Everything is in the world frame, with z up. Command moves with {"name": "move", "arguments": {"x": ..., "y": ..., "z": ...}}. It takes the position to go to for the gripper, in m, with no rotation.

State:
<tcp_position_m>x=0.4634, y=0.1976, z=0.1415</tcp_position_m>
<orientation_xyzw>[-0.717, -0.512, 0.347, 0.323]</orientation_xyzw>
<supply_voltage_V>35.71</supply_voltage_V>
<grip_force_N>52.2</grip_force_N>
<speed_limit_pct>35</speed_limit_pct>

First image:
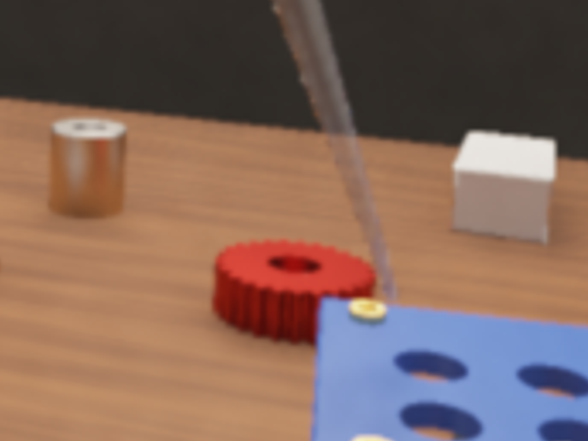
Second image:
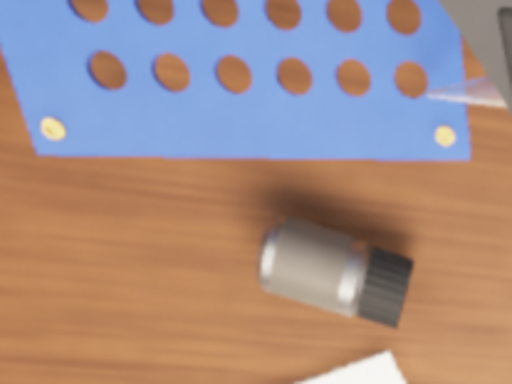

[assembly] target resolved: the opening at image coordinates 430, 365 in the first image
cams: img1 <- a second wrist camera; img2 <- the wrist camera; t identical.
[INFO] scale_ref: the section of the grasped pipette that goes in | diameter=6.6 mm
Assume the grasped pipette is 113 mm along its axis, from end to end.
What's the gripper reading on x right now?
0.4634 m
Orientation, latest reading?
[-0.717, -0.512, 0.347, 0.323]
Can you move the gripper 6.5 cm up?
{"name": "move", "arguments": {"x": 0.4634, "y": 0.1976, "z": 0.2065}}
